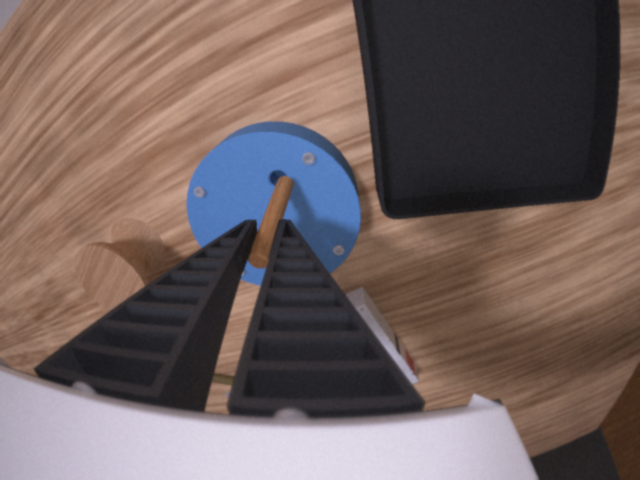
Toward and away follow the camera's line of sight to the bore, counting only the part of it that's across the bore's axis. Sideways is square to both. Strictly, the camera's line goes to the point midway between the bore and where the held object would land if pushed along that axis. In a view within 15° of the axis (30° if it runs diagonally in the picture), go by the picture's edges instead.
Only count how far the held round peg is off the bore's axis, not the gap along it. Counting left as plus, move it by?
4.4 mm
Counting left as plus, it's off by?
-4.4 mm
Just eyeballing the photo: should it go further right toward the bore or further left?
It should go further left.
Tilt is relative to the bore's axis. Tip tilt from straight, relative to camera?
10° toward the camera.
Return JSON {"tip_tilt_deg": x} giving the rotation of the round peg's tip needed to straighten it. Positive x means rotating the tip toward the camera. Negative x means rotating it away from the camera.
{"tip_tilt_deg": -10}
